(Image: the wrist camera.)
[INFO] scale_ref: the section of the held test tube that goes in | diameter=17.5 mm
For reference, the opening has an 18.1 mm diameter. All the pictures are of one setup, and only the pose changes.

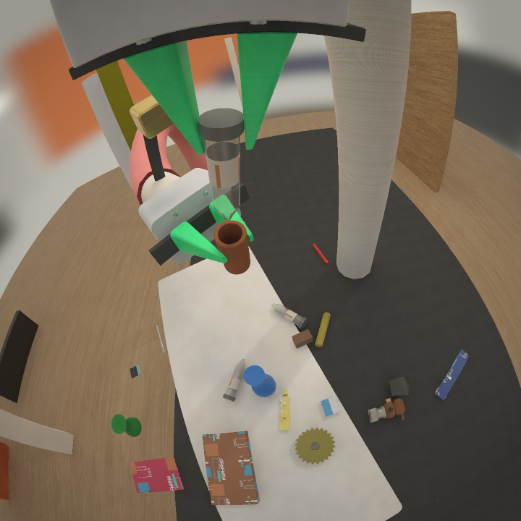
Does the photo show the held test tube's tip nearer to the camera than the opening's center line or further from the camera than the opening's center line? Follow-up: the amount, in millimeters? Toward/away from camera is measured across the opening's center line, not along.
5 mm further
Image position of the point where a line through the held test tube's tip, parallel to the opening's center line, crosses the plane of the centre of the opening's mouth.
[230, 227]
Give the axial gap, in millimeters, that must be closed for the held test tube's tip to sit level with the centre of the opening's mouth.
12 mm

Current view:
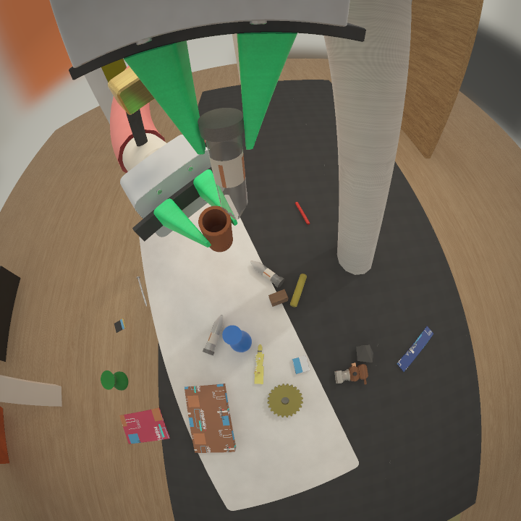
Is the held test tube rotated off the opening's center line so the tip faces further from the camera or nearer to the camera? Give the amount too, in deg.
16 degrees nearer
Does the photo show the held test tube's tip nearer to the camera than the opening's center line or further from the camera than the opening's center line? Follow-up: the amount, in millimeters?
3 mm nearer
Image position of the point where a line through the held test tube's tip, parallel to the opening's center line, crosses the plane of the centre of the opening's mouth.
[236, 221]
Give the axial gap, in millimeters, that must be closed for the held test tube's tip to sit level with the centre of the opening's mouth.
7 mm

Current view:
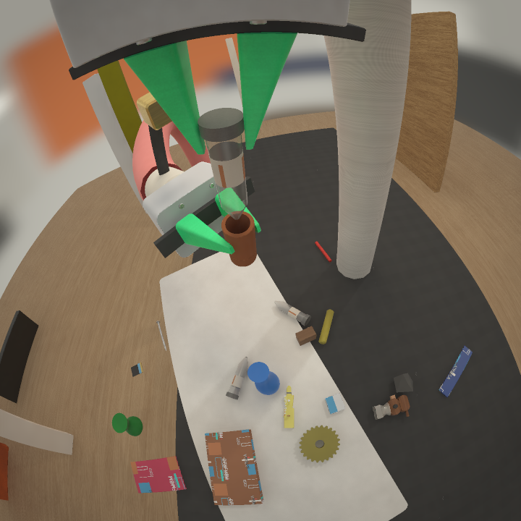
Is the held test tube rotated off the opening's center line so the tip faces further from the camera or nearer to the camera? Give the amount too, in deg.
0 degrees
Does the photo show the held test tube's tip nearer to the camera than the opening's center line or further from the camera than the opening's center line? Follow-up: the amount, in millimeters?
0 mm
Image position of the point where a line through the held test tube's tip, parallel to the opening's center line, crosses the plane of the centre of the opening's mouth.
[237, 223]
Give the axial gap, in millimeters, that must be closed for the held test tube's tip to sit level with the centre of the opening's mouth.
7 mm

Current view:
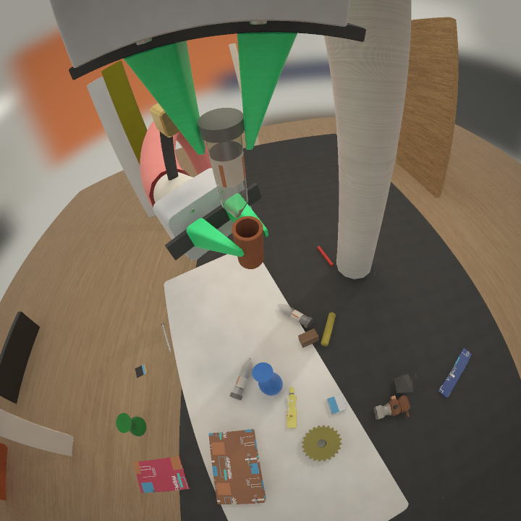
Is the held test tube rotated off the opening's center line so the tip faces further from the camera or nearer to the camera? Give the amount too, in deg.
3 degrees further
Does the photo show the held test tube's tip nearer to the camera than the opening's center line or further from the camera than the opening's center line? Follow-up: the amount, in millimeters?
1 mm nearer
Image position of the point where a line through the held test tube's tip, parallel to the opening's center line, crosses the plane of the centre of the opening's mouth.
[239, 230]
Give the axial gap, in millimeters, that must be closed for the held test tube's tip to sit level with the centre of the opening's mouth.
18 mm

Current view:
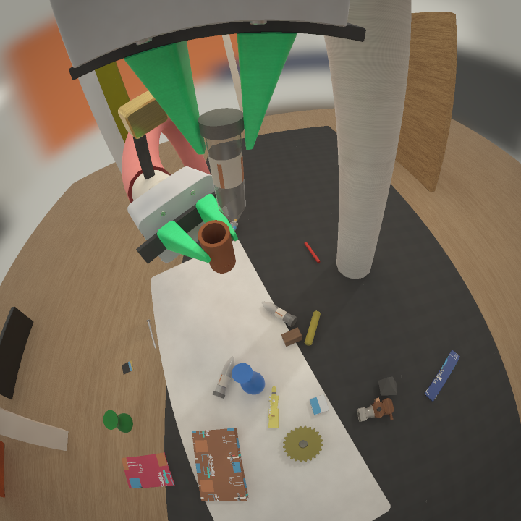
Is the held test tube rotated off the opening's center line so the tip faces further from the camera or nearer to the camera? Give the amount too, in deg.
4 degrees nearer
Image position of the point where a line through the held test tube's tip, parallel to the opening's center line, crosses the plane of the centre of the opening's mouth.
[235, 230]
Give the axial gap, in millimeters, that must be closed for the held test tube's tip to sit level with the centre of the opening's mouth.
12 mm

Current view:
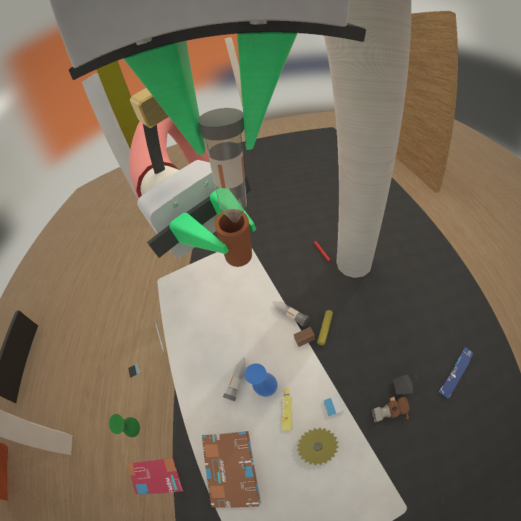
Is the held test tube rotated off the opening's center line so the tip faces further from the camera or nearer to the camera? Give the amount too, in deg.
3 degrees nearer
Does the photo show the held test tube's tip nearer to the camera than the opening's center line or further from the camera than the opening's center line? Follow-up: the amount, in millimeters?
1 mm nearer
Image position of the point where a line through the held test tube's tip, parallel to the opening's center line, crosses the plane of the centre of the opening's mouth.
[235, 222]
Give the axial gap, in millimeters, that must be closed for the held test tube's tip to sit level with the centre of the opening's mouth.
2 mm

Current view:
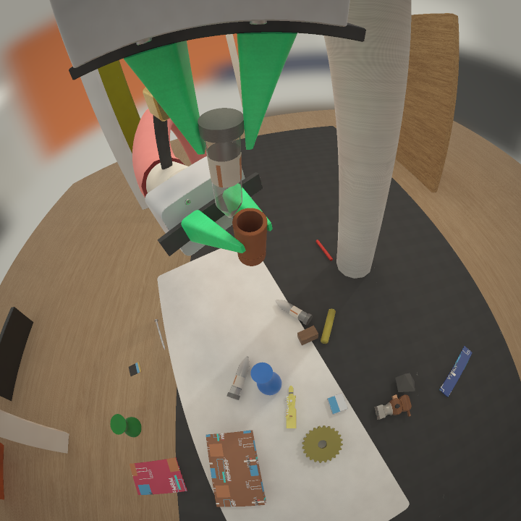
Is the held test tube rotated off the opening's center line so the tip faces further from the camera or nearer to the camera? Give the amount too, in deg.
1 degree further
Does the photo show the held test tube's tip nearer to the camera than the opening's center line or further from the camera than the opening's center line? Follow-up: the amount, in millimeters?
7 mm further
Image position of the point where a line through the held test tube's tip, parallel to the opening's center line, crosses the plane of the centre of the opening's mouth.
[230, 215]
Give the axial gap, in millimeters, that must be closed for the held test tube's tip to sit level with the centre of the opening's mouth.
0 mm
